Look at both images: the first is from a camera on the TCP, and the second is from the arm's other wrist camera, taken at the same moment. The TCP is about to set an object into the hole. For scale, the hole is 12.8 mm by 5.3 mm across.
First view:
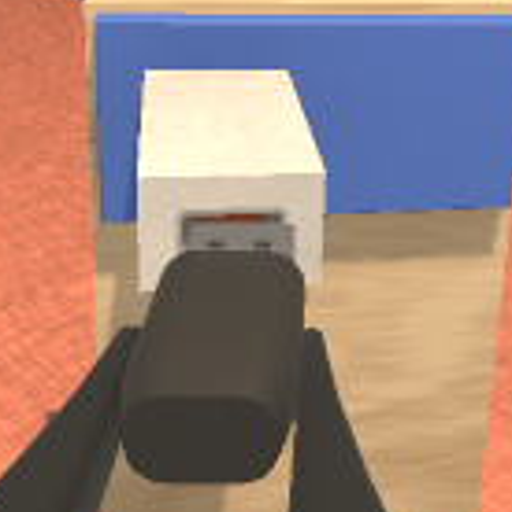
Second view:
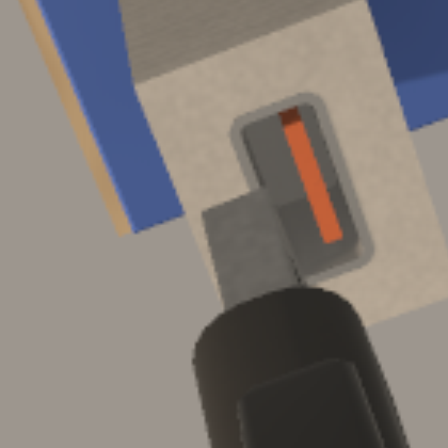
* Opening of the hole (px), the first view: (232, 232)
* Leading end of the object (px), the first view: (244, 239)
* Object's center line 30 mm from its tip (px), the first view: (211, 393)
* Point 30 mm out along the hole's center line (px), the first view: (250, 371)
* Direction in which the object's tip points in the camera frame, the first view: [-0.02, -0.29, 0.96]
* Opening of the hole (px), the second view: (303, 192)
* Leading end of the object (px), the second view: (261, 265)
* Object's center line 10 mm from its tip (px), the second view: (288, 361)
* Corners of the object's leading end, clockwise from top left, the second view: (199, 209), (265, 183), (321, 317), (258, 341)
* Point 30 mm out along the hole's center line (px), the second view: (377, 418)
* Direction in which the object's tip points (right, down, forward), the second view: [-0.09, -0.65, 0.75]
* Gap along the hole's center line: 9.5 mm
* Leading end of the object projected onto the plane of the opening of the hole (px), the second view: (245, 203)
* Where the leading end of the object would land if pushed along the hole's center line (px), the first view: (239, 204)
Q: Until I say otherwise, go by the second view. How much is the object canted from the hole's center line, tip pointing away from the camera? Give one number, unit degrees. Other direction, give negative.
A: -10
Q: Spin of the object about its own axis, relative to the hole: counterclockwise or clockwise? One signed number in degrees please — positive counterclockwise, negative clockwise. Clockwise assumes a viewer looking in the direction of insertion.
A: 2
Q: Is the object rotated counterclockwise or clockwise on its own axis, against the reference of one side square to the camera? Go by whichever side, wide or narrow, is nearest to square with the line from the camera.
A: Counterclockwise
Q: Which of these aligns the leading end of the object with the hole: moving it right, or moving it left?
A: Right
